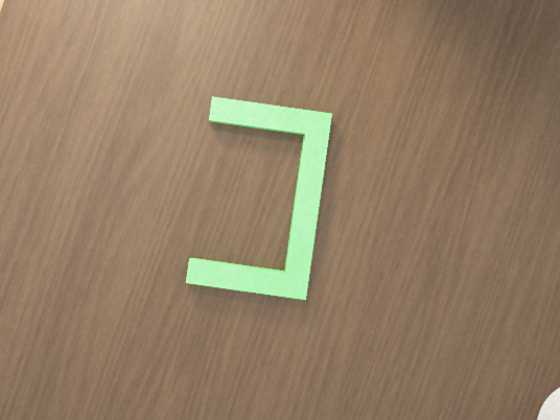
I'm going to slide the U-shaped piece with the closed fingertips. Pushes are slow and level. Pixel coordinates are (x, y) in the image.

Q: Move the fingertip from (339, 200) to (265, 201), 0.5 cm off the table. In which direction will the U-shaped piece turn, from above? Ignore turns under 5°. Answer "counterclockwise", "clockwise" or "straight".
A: straight
